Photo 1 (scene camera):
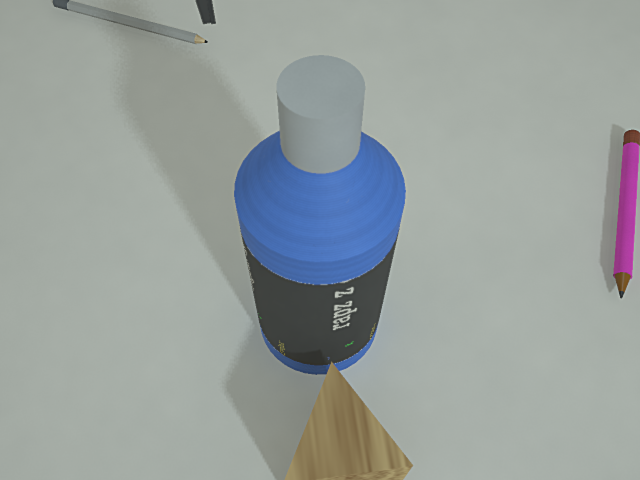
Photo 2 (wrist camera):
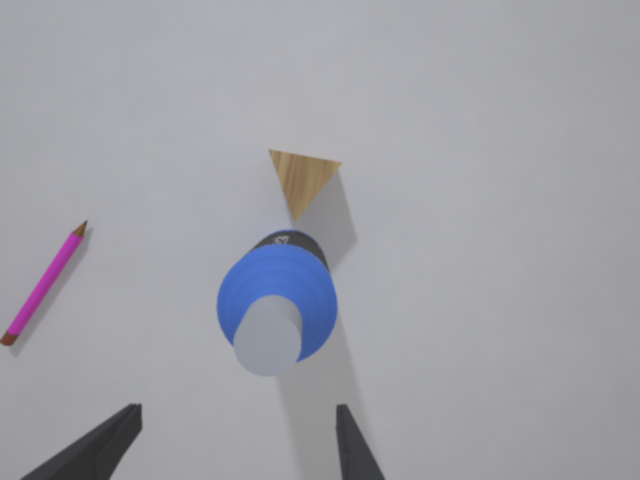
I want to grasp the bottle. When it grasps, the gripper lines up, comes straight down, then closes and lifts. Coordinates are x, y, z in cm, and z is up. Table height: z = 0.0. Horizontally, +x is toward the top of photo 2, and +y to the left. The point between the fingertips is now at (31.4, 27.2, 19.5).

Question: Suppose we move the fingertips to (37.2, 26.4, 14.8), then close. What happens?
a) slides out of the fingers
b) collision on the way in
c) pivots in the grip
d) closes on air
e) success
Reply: d
